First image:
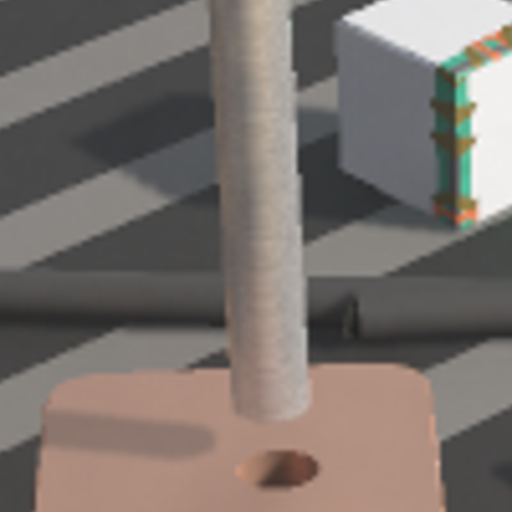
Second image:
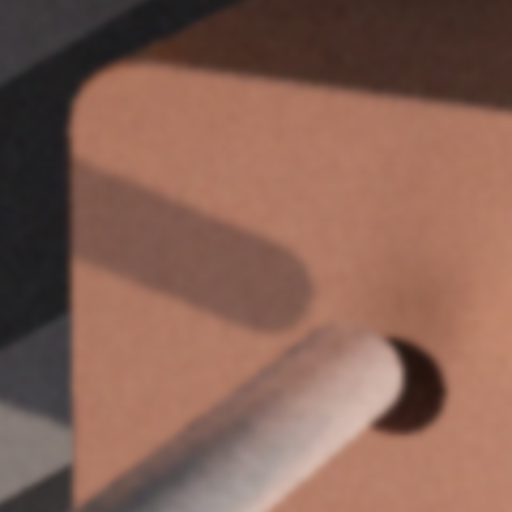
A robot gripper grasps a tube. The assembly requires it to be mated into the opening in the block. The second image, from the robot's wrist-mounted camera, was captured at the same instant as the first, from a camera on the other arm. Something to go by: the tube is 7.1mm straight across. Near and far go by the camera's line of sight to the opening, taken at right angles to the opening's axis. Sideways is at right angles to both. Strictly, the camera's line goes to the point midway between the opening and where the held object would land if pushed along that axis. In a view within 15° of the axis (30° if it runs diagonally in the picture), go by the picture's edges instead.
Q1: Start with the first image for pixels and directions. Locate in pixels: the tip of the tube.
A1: (270, 404)

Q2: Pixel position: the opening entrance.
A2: (278, 469)

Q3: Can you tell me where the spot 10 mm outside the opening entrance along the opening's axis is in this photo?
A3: (273, 371)

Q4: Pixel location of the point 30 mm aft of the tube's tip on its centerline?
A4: (254, 102)

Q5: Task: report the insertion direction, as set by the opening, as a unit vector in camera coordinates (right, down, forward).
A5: [0.08, 0.93, 0.36]

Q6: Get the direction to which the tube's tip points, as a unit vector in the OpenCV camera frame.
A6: [0.08, 0.93, 0.36]

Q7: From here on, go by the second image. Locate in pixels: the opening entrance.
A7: (393, 386)

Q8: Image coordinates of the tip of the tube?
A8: (347, 370)

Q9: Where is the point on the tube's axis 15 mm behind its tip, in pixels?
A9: (210, 481)

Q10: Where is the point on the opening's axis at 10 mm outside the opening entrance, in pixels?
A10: (310, 455)

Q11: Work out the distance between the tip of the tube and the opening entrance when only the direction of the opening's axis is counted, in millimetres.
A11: 4.9 mm

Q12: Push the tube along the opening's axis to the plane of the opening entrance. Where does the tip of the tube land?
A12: (387, 339)

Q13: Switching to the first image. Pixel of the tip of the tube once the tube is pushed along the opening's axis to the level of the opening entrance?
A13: (273, 451)

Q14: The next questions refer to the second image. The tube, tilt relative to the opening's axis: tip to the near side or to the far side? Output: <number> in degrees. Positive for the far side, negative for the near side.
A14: 0

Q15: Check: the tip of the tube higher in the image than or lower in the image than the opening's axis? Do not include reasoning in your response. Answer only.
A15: Higher

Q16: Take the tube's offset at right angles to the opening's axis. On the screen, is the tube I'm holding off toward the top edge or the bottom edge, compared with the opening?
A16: top

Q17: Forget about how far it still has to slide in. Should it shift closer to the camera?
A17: No

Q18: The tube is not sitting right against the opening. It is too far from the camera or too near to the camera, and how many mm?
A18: Too near to the camera, by 2.3 mm.
